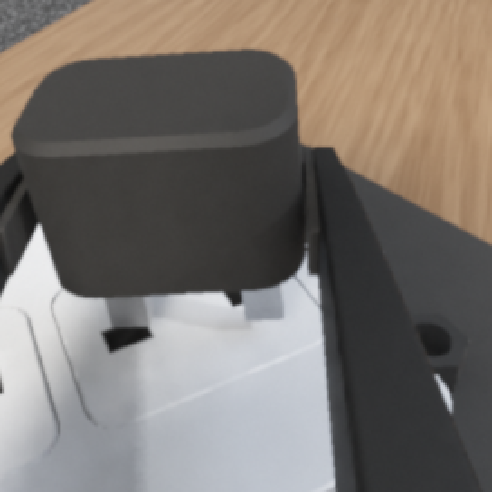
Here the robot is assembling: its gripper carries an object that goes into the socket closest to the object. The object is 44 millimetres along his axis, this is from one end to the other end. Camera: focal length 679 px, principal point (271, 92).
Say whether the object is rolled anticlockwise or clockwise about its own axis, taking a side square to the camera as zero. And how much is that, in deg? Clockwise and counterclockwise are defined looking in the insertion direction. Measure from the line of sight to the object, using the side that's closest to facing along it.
Clockwise, 13 degrees
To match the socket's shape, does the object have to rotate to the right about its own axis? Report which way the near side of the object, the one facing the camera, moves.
Yes
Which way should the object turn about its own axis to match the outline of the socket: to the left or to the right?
Right
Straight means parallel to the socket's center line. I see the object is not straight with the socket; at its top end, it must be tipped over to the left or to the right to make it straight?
It must be tipped to the right.
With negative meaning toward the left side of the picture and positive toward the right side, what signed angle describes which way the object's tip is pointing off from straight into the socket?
+5°
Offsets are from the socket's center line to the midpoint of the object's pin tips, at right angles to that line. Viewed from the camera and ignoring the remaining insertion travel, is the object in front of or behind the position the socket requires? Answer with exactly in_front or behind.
in_front
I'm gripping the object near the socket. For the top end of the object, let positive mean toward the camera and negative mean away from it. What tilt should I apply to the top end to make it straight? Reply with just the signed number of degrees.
-5
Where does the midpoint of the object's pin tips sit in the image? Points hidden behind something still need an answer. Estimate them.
(199, 316)
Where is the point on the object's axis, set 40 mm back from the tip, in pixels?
(162, 117)
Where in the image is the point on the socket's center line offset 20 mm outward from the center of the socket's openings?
(182, 218)
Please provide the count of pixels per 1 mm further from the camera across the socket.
4.2
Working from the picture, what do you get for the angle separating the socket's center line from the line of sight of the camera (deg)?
46 degrees
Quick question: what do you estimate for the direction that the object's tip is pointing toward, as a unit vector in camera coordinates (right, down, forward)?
[0.07, 0.85, 0.52]
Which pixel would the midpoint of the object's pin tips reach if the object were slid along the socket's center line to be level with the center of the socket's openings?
(200, 329)
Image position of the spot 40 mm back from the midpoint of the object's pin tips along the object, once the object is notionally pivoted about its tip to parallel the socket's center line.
(186, 101)
